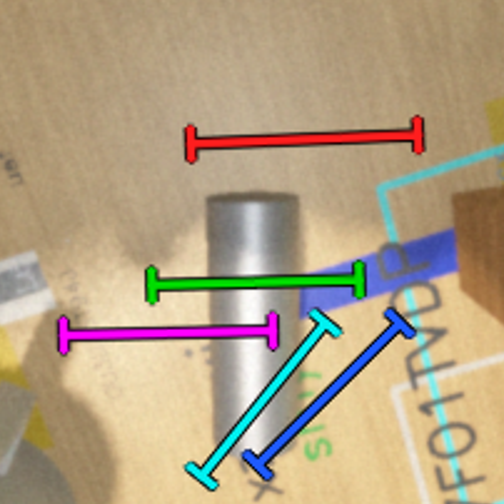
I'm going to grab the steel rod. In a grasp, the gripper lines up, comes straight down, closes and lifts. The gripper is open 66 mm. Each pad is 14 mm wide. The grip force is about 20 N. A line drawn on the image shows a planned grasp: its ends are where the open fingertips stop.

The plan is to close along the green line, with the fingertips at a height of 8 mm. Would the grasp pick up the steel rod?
Yes.
